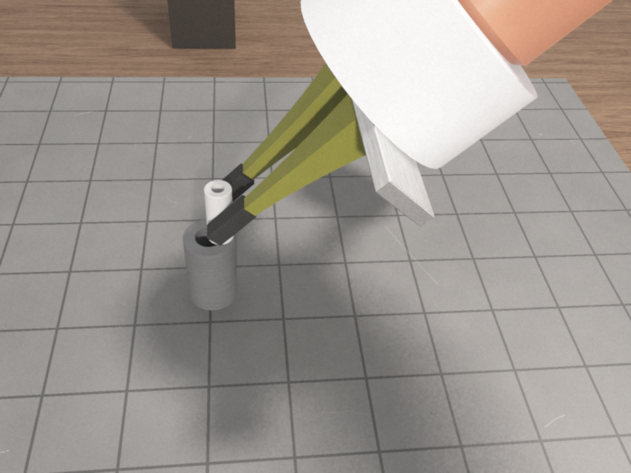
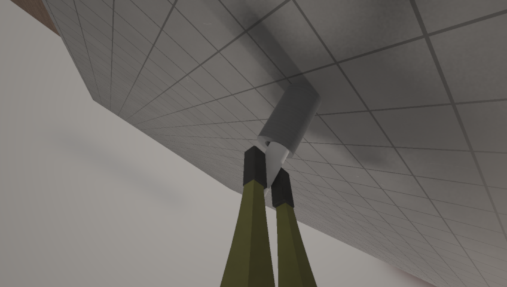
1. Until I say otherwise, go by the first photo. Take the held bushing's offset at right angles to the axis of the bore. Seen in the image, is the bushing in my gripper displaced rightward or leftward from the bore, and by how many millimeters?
Rightward, 5.2 mm
